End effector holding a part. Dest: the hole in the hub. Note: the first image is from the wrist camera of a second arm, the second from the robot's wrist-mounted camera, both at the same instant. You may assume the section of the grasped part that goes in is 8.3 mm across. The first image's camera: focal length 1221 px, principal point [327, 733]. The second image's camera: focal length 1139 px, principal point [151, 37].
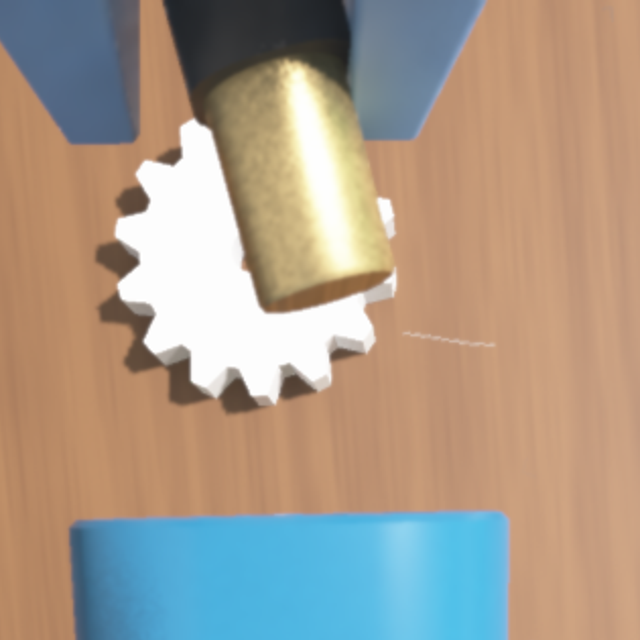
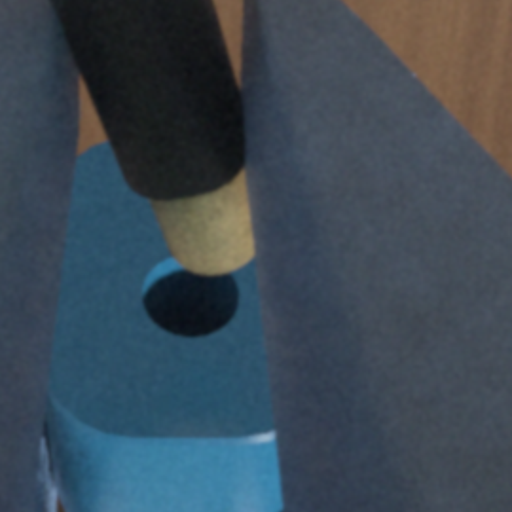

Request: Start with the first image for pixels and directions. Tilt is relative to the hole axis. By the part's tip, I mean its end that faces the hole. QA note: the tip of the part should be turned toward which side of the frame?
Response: Left
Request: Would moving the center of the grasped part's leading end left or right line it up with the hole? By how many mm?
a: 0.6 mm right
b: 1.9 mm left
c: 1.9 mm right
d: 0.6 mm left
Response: b
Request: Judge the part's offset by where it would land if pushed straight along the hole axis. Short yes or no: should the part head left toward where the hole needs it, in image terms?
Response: Yes
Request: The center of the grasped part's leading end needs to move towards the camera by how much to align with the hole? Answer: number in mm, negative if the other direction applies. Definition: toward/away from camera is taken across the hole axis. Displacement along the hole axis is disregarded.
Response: -2.6
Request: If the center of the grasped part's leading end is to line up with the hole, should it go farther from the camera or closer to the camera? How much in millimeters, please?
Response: 2.6 mm farther
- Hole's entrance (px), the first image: [300, 514]
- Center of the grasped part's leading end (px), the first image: [327, 293]
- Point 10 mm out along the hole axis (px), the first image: [296, 346]
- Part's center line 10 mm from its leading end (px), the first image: [280, 114]
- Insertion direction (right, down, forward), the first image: [0.02, 0.98, 0.18]
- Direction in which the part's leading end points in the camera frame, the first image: [0.27, 0.95, 0.17]
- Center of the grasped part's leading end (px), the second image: [217, 233]
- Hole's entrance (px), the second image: [190, 294]
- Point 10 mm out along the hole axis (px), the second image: [192, 226]
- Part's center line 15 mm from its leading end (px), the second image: [173, 109]
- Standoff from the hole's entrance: 12.6 mm
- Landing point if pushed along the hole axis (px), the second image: [212, 320]
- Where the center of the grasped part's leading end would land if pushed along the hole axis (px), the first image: [332, 514]
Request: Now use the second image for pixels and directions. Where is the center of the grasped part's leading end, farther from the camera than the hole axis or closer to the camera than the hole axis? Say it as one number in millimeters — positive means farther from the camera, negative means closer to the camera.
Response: -2.6
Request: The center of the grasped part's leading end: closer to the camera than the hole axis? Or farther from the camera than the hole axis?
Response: Closer
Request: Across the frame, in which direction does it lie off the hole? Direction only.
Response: right
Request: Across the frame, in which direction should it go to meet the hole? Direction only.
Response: left
